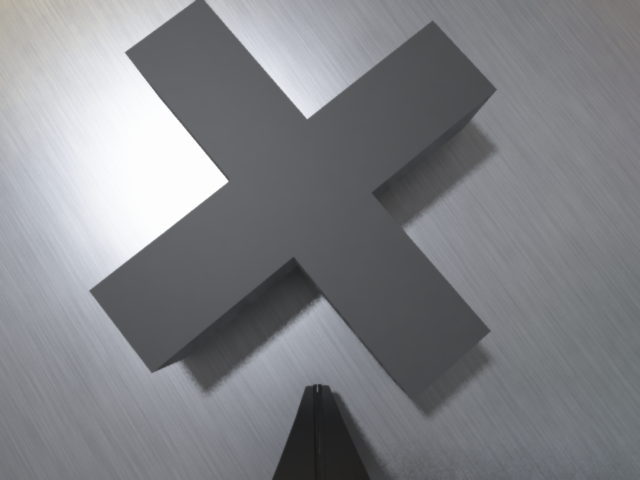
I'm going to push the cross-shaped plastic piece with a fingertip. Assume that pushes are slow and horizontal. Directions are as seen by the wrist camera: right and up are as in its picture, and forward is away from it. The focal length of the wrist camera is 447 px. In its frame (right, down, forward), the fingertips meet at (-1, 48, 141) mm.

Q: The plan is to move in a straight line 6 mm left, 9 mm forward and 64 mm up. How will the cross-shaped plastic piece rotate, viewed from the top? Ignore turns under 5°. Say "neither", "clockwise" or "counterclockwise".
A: neither
